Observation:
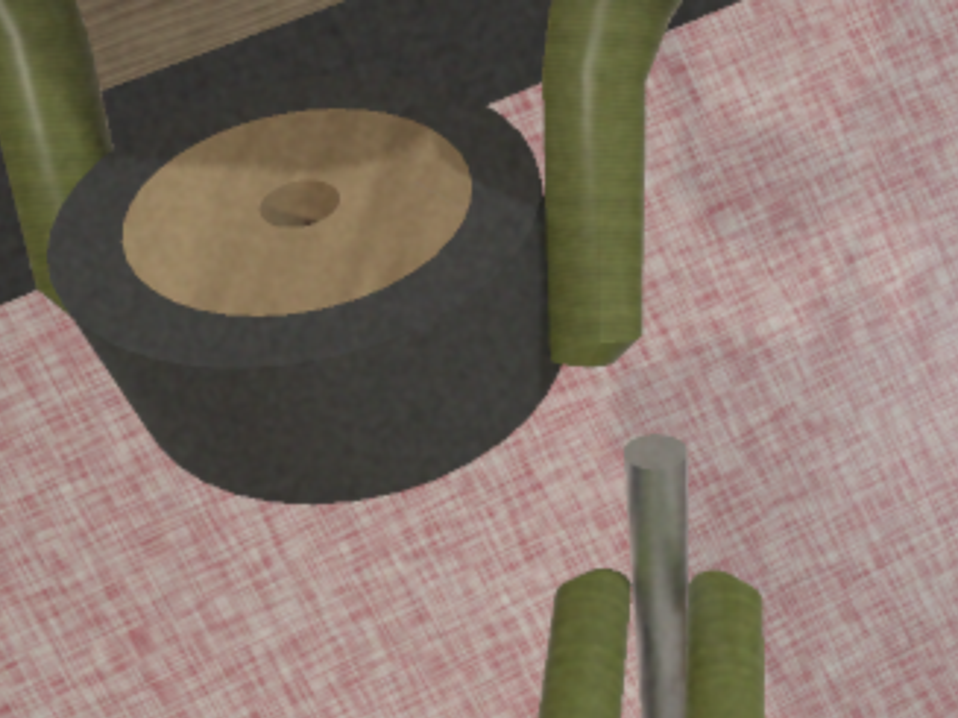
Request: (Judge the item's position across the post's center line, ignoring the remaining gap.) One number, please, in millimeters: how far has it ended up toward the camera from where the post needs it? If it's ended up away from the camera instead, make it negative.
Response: -9.1 mm

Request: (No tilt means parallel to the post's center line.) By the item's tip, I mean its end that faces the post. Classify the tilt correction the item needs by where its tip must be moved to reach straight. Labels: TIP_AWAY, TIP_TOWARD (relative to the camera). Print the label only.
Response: TIP_TOWARD

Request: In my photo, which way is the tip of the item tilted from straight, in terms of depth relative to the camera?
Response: Away from the camera

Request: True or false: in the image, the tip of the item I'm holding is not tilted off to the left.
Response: True

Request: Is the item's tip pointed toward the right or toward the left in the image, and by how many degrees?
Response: Toward the right, 5°

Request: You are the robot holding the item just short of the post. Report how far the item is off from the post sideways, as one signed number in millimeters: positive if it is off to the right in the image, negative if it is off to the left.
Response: -21.8 mm

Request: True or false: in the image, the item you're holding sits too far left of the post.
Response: True
